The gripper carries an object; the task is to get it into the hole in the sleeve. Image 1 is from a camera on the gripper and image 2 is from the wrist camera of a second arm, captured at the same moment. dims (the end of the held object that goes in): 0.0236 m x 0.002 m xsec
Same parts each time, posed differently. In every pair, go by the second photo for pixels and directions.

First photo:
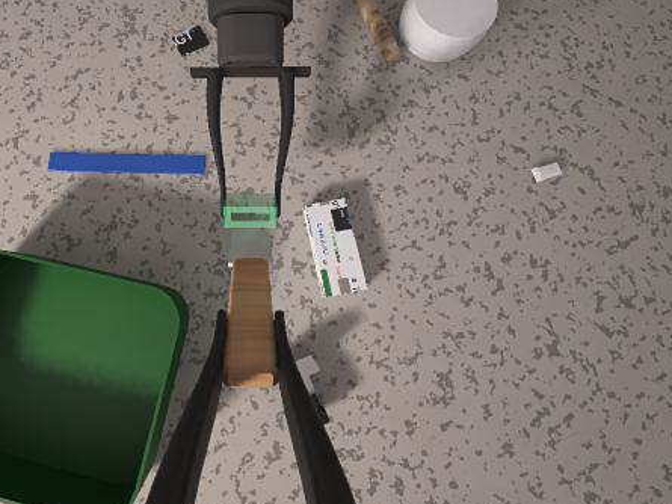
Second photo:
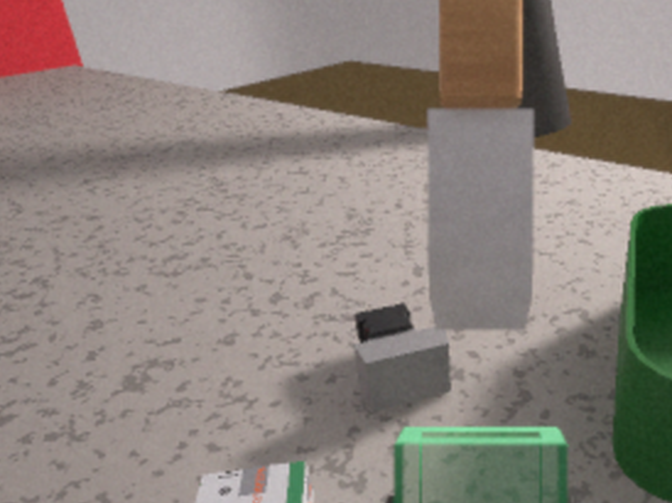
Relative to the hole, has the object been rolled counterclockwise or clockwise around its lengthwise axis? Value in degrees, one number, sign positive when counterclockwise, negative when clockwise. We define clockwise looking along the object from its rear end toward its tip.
0

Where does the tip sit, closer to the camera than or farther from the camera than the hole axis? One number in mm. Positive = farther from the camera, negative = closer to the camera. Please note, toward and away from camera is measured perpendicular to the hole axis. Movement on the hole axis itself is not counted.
0.0
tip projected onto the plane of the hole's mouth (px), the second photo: (480, 435)

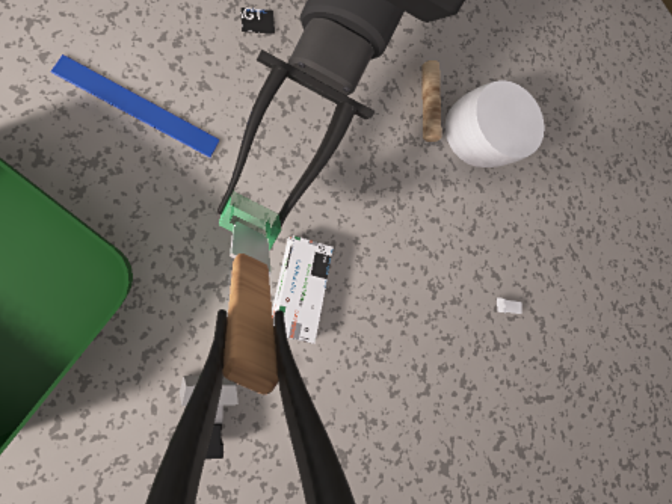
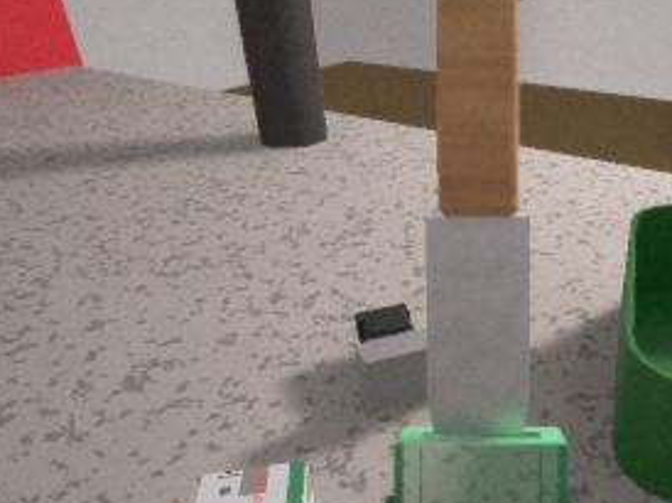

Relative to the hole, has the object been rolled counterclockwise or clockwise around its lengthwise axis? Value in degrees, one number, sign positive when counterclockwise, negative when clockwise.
0

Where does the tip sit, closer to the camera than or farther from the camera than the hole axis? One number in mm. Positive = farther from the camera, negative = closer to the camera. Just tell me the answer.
0.5
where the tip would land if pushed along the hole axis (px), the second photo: (478, 434)

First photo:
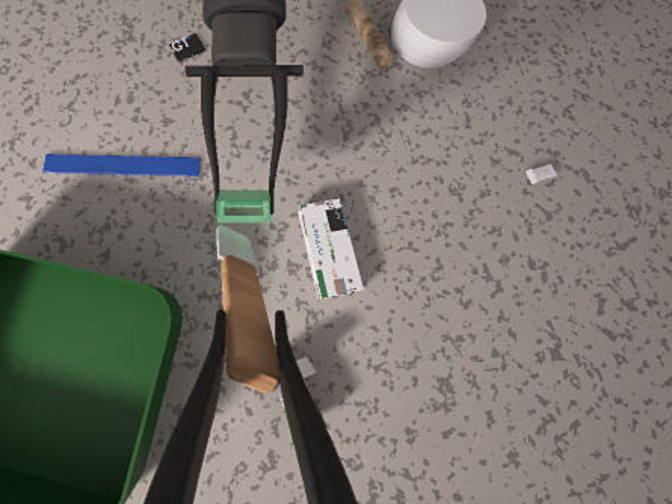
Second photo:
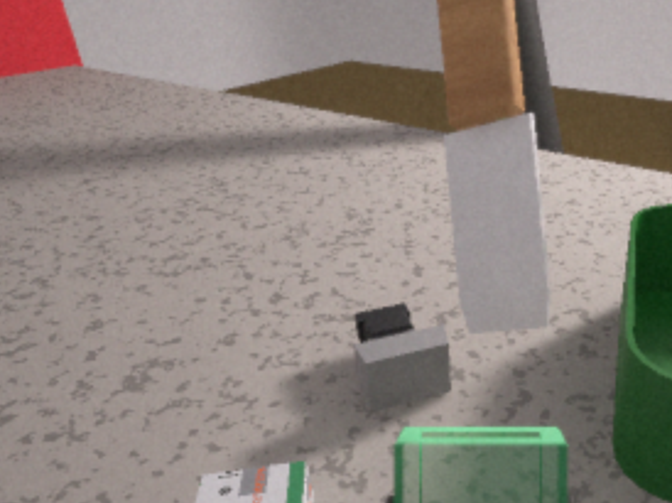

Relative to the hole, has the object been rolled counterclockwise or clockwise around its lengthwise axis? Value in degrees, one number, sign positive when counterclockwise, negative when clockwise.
-28

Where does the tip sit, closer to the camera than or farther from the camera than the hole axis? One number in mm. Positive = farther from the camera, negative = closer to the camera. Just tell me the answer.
6.7
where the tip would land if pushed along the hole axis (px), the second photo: (507, 428)

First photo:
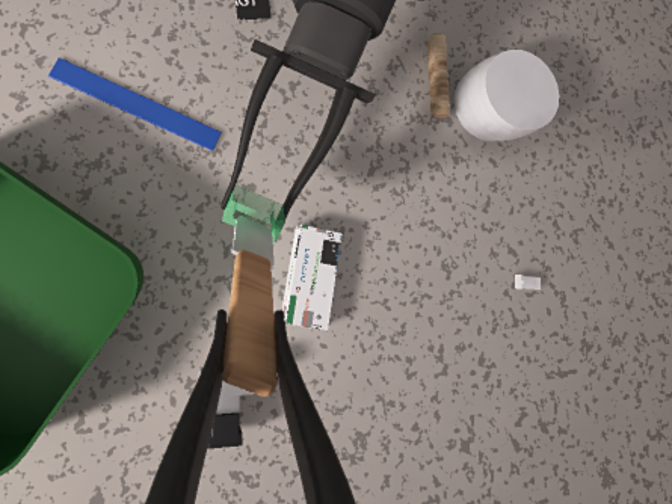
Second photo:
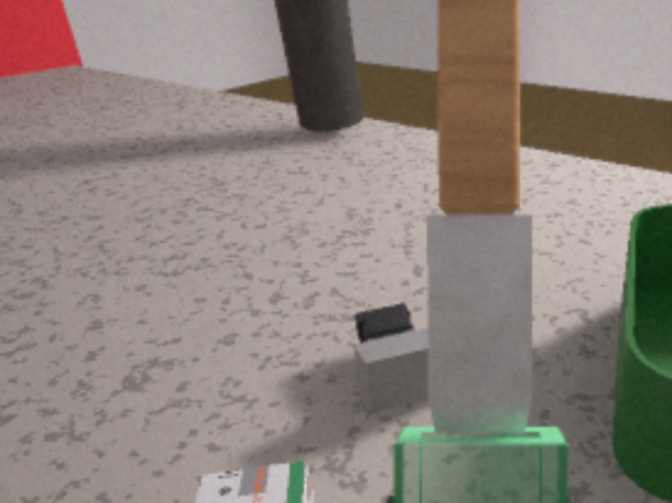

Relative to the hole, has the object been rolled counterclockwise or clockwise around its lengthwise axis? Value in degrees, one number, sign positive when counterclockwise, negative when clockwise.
0

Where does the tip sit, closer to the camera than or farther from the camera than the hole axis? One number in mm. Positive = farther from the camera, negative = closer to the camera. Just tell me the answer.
-0.3
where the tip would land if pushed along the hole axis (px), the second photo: (479, 435)

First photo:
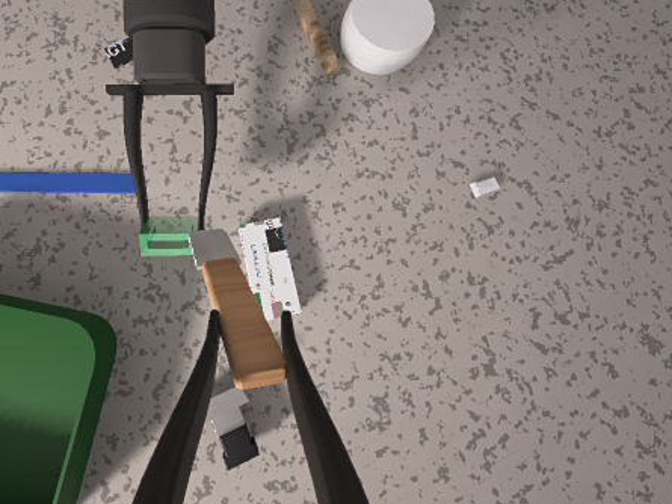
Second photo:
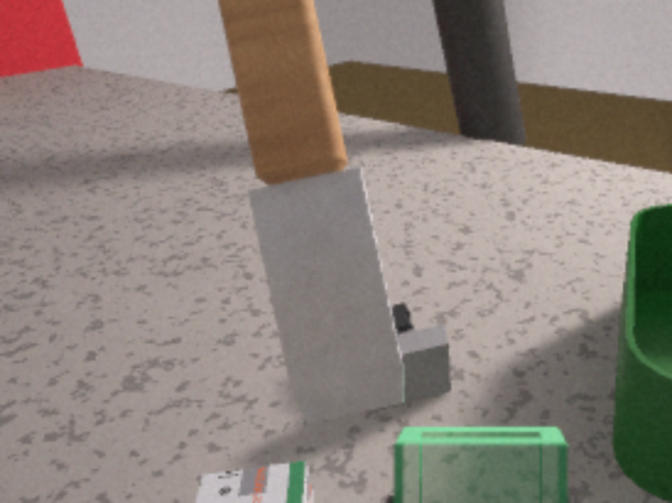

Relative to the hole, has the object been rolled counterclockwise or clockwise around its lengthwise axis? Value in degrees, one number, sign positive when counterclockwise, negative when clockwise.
0

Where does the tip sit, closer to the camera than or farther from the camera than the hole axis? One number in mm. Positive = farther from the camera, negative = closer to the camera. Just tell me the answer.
-10.2
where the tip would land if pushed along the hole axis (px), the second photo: (355, 449)

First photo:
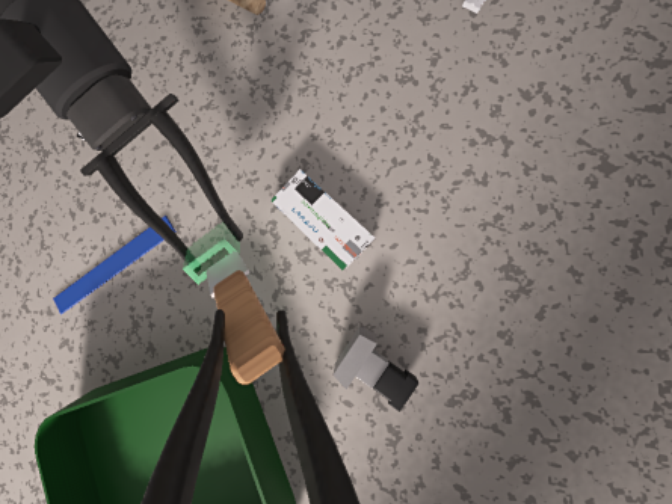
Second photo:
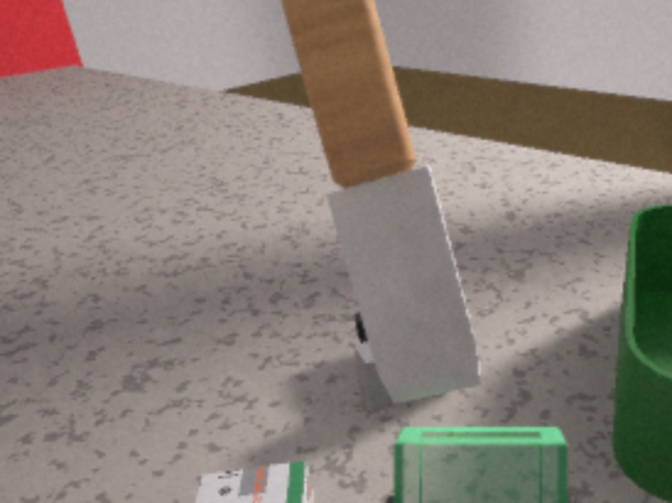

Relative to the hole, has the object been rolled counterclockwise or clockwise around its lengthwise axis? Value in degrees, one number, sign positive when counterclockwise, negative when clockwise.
-7

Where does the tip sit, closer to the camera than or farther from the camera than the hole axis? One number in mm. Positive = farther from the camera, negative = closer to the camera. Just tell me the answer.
0.0
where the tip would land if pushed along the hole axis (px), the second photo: (437, 435)
